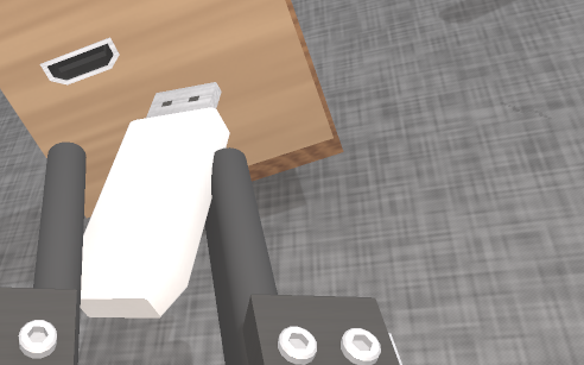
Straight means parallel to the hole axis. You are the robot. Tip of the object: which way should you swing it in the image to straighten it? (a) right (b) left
b

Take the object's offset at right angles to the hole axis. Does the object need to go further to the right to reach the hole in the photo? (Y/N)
N

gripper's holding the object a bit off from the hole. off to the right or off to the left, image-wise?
to the right

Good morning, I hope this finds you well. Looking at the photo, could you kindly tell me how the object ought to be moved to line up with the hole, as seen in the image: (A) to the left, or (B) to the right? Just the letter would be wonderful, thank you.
A

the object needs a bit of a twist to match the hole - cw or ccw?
cw

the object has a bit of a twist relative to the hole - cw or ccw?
ccw

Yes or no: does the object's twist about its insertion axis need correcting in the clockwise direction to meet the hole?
Yes

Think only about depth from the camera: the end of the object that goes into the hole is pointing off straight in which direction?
Toward the camera
